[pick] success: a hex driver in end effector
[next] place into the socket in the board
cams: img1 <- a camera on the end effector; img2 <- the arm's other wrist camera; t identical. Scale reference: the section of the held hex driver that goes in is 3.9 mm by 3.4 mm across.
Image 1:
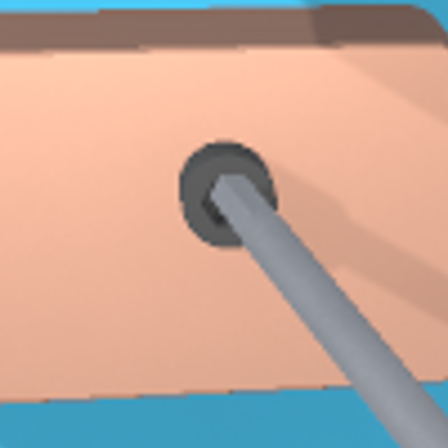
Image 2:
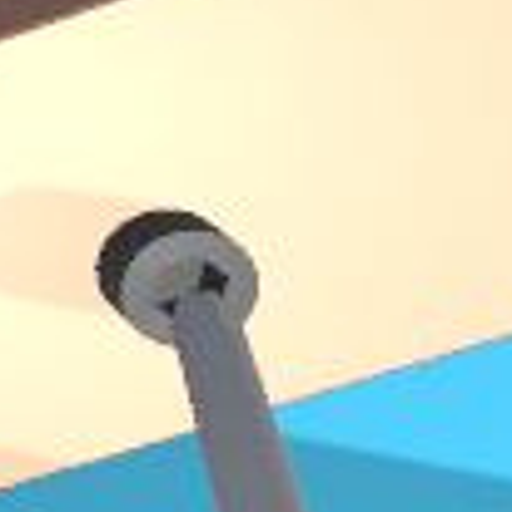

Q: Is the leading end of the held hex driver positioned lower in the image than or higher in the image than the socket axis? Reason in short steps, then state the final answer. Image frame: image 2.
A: Tip at [203, 316], socket at [189, 290]
Gap along the axis ≈ 2.0 mm
Pushed straight in, it lands at [193, 308]
Its miss has a component of 18.1 px down in the image
Scale that way ≈ 14.89 px/mm
Offset = 18.1 / 14.89 = 1.2 mm
Final answer: lower
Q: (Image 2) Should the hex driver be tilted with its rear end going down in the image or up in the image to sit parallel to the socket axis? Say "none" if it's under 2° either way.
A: none
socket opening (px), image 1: [229, 202]
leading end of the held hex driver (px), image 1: [231, 192]
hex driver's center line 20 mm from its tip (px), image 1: [298, 276]
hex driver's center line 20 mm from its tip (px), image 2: [229, 401]
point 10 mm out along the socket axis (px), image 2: [242, 335]
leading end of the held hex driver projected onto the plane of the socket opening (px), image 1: [230, 187]
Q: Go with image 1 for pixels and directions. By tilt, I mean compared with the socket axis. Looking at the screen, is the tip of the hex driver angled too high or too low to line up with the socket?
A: Too high
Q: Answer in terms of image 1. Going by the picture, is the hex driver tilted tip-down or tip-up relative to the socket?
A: tip-up
